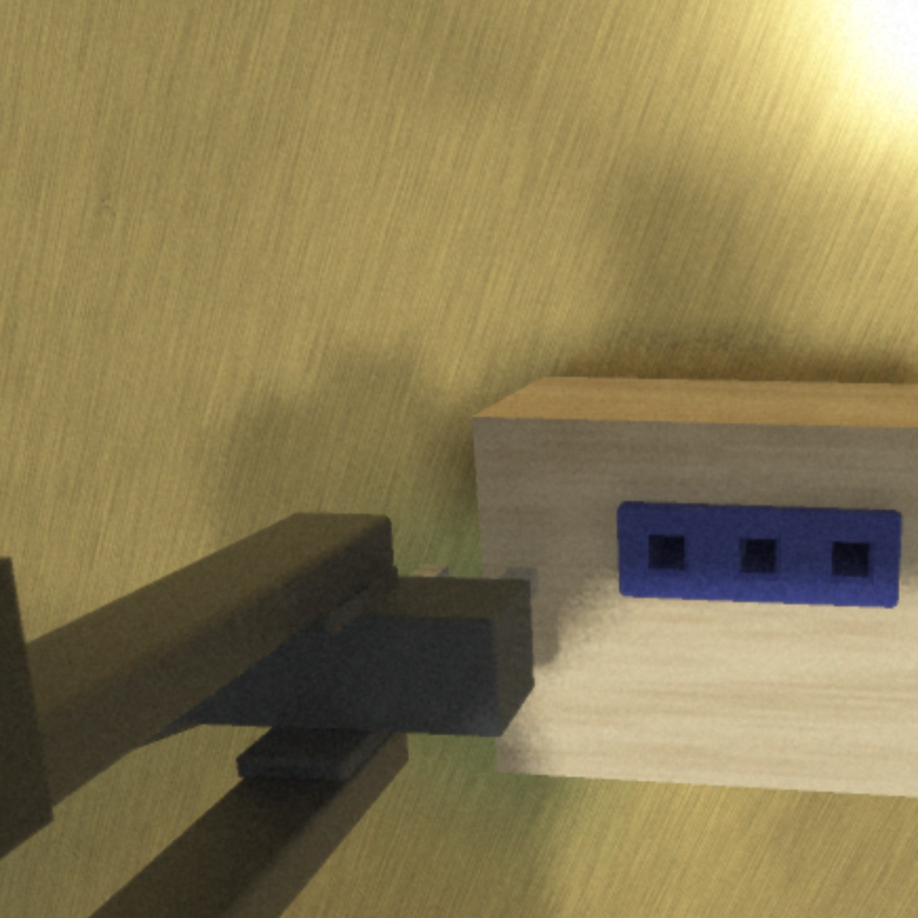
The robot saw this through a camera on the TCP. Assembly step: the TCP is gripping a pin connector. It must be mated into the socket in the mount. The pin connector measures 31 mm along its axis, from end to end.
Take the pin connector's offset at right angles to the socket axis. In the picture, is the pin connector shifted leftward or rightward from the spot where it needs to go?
It's shifted leftward.
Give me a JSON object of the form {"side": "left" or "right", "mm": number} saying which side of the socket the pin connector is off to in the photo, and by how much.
{"side": "left", "mm": 43.1}
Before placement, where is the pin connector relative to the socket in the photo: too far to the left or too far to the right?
It's too far to the left.
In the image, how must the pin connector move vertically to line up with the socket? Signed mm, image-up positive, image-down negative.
+4.1 mm
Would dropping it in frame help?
No
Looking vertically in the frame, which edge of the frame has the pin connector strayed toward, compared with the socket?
The bottom edge
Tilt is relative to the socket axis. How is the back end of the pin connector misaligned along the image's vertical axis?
Tilted up
